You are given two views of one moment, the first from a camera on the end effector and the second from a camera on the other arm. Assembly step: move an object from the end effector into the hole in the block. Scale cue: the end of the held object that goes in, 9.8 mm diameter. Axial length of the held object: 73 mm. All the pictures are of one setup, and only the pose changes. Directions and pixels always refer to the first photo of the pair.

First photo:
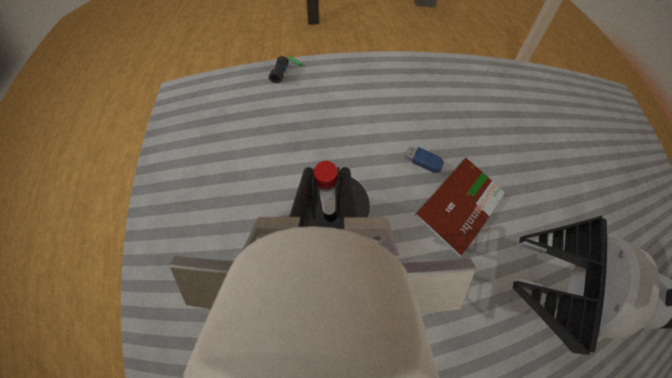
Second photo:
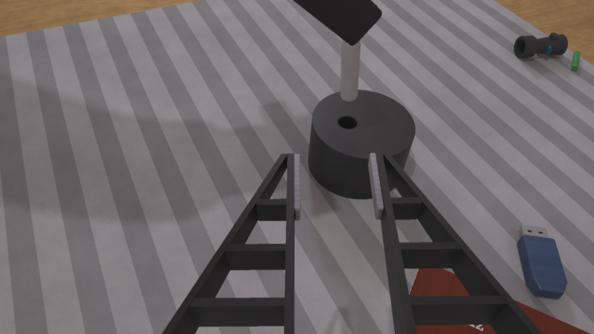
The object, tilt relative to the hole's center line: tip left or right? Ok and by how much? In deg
right, 0.9°
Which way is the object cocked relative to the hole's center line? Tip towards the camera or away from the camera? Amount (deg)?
away, 6.1°
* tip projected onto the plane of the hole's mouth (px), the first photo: (329, 216)
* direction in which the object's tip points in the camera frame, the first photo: [0.00, 0.33, 0.94]
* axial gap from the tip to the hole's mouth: 19.0 mm

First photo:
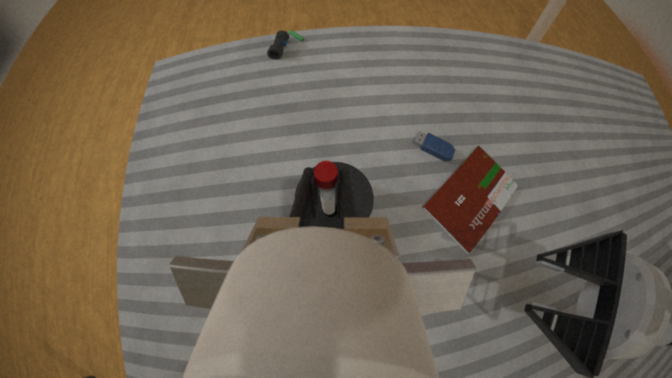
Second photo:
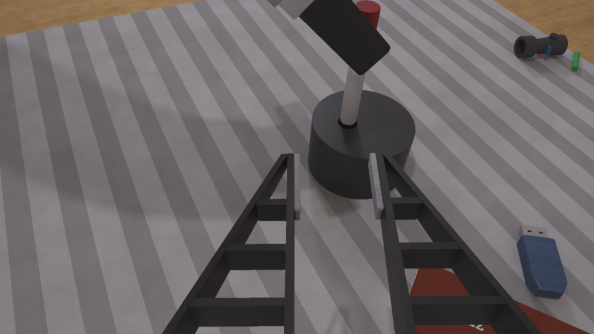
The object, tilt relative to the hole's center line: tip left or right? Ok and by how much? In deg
0.0°
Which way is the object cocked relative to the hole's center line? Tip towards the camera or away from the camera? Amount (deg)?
0.0°
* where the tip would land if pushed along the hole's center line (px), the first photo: (329, 208)
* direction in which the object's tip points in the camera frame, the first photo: [0.00, 0.33, 0.94]
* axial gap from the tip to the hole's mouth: 0.1 mm

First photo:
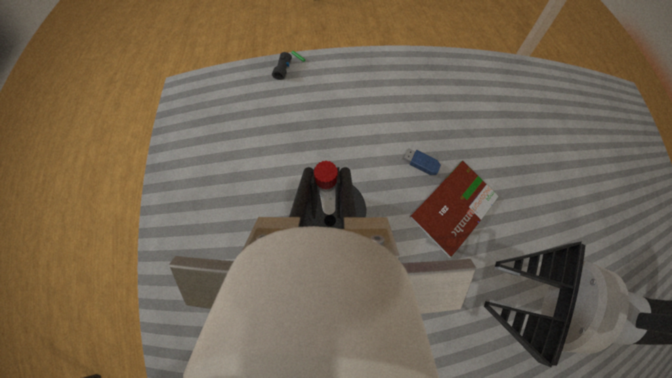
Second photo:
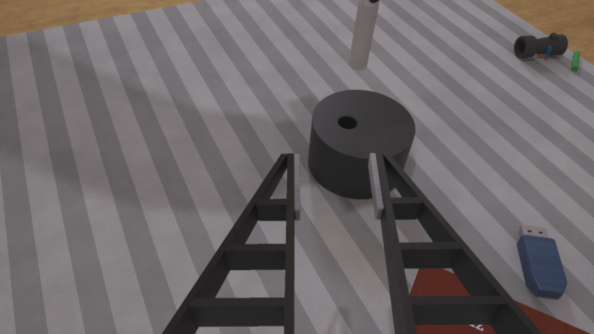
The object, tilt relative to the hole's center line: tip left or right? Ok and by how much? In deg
0.0°
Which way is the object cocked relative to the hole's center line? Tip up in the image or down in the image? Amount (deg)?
0.0°
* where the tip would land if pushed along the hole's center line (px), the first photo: (330, 220)
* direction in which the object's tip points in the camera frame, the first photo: [0.00, 0.33, 0.94]
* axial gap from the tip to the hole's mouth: 40.2 mm

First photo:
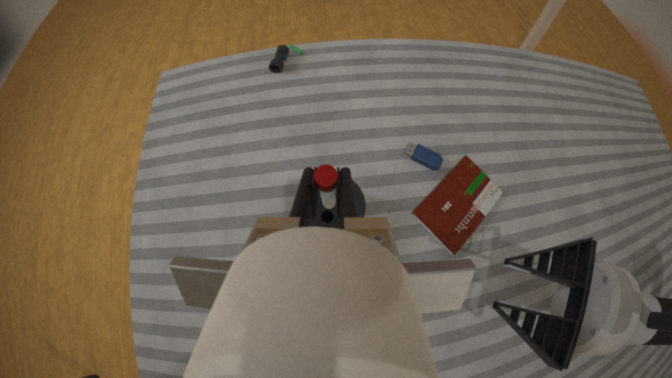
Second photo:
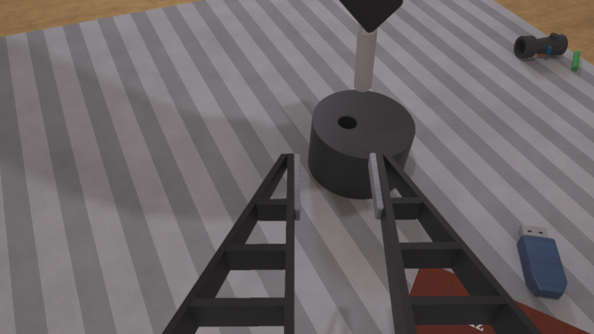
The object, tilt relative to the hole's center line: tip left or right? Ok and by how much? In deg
0.0°
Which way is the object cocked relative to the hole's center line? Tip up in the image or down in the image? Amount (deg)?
up, 5.5°
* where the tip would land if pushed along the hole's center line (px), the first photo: (329, 211)
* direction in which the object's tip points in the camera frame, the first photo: [0.00, 0.24, 0.97]
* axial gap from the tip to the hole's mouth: 26.7 mm

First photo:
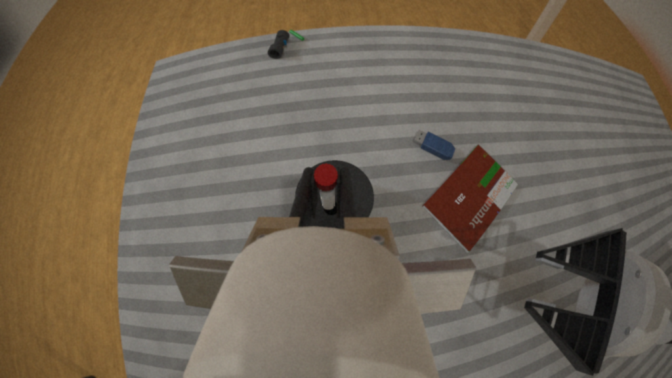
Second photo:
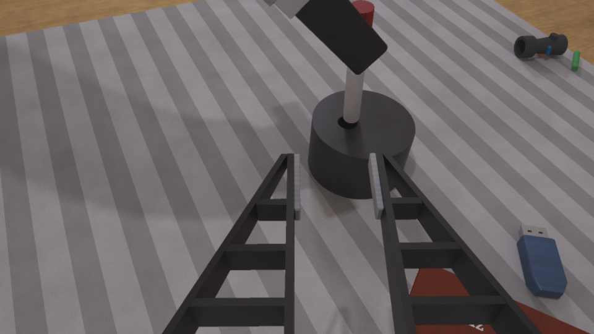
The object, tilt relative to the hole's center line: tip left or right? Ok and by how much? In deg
left, 0.1°
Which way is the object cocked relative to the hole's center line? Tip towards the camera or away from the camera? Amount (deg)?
away, 4.5°
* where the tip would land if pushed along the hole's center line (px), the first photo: (328, 203)
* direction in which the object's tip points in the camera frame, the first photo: [-0.01, 0.26, 0.97]
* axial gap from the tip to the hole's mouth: 0.5 mm
